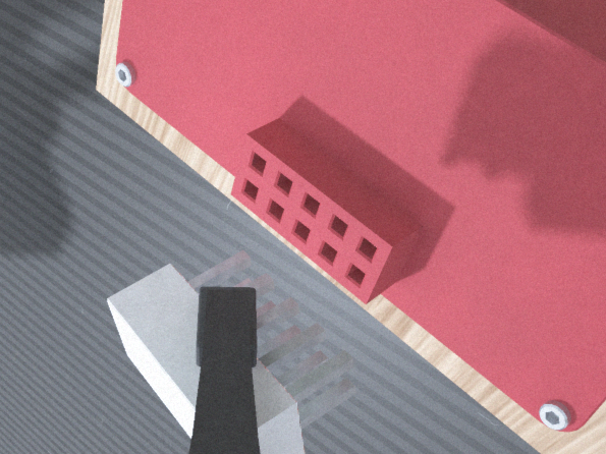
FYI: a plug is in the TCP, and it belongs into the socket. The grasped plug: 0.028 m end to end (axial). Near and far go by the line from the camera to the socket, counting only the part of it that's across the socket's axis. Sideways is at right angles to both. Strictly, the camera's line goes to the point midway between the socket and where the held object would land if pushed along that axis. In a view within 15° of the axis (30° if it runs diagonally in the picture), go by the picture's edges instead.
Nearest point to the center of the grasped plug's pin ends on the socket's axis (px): (218, 271)
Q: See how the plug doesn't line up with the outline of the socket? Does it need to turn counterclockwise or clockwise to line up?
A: clockwise
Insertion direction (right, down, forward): [0.67, -0.43, 0.60]
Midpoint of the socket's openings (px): (305, 218)
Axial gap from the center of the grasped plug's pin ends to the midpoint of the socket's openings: 27.3 mm
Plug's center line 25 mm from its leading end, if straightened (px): (202, 385)
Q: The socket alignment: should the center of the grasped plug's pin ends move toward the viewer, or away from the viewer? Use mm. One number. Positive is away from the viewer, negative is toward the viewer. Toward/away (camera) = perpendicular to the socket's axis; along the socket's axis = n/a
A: 13.1
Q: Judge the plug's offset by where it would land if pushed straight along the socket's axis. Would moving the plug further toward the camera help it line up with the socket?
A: No
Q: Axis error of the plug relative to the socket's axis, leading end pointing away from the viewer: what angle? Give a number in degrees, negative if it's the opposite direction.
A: -19
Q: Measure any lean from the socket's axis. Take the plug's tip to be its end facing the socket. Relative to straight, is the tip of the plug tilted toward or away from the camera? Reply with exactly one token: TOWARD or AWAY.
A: TOWARD
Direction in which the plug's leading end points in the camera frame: [0.82, -0.48, 0.30]
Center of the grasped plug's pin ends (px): (297, 318)
